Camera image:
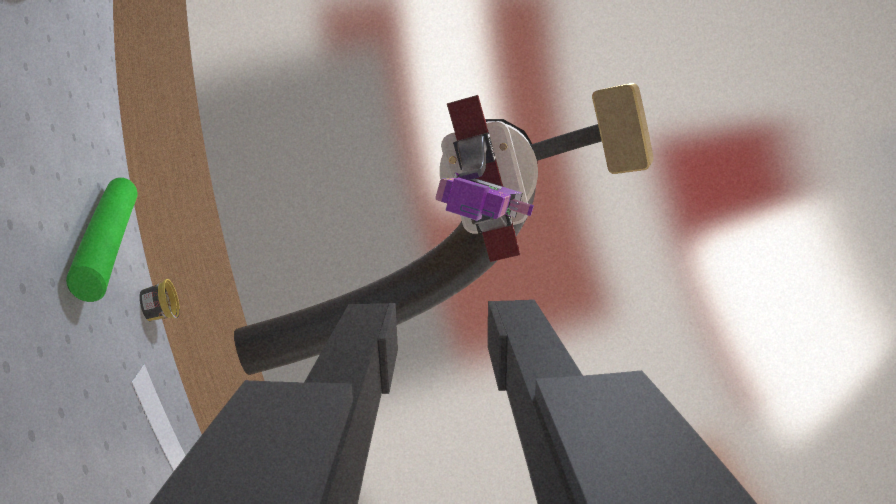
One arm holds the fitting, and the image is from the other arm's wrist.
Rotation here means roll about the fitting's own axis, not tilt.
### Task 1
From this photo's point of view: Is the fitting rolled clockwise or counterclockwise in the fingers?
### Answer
clockwise
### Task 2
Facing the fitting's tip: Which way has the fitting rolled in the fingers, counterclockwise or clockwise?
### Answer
clockwise
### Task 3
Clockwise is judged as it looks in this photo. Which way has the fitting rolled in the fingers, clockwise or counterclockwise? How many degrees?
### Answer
30° clockwise
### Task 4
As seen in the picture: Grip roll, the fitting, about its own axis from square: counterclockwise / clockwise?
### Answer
clockwise
